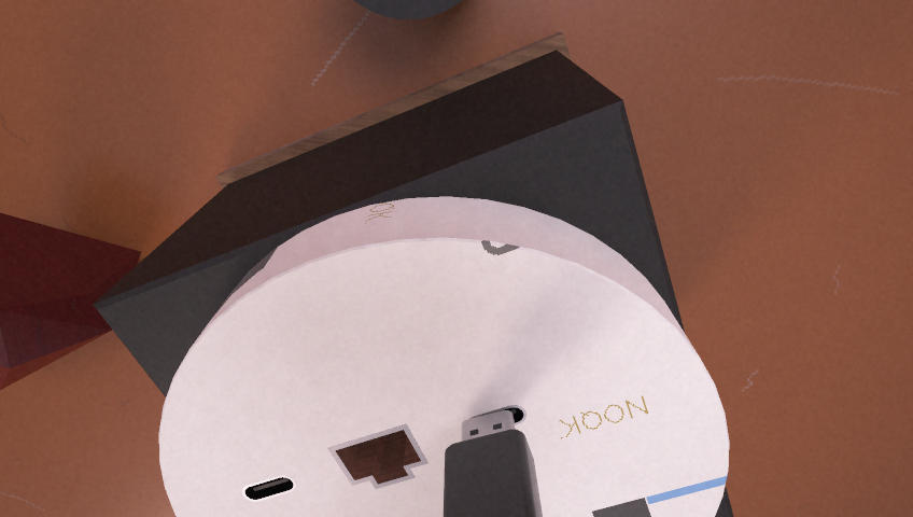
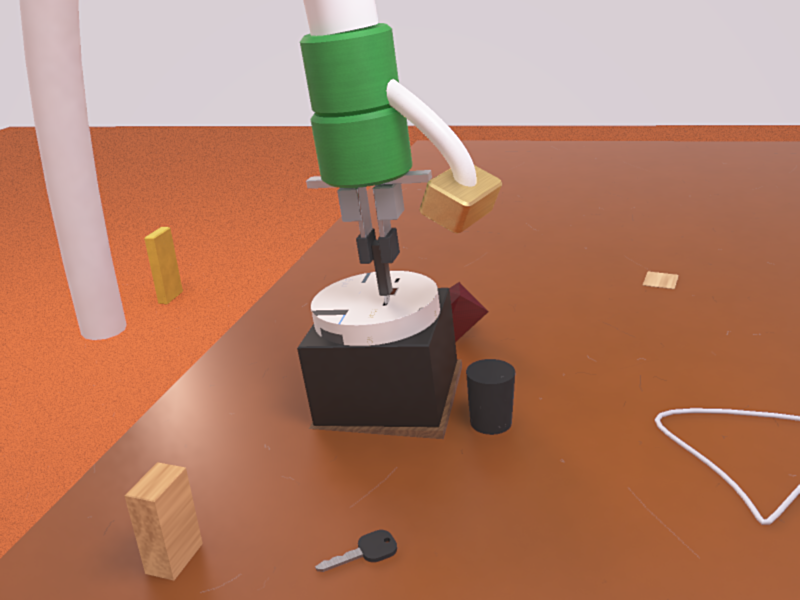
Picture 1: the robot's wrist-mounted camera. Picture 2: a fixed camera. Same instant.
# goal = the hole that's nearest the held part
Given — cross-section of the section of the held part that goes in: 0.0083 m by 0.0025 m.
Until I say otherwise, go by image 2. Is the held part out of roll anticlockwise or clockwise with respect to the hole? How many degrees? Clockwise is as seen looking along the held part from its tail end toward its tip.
clockwise, 3 degrees
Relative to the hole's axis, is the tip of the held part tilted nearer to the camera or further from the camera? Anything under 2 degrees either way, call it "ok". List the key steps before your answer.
If it were straight, the held part would be seen about 66° from end-on
It's seen about 66° from end-on
Its tail end leans 66 - 66 = 0°
Answer: ok
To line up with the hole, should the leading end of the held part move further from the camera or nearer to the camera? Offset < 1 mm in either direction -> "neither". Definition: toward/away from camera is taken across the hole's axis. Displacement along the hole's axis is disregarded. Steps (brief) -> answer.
Image 2: tip at (387, 301), hole at (385, 303)
Image 1: tip at (487, 419), hole at (496, 420)
Let g be the gap along the axis, d the offset away from image 2's camera, and s the offset to the right in image 2
s ≈ 1.7 mm
In image 2 it looks 1.2 mm out along the axis: 0.91 g + 0.41 d = 1.2
In image 1 it looks -1.4 mm across the axis (right is positive): -0.84 d - 0.54 s = -1.4
Solving: g = 1.1 mm, d = 0.6 mm
Answer: neither
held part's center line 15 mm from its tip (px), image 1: (492, 499)
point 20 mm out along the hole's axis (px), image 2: (381, 278)
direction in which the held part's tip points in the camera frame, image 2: [0.14, 0.91, 0.40]
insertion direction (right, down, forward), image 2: [0.13, 0.91, 0.40]
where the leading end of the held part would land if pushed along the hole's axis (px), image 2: (387, 302)
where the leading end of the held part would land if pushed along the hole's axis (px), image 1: (486, 415)
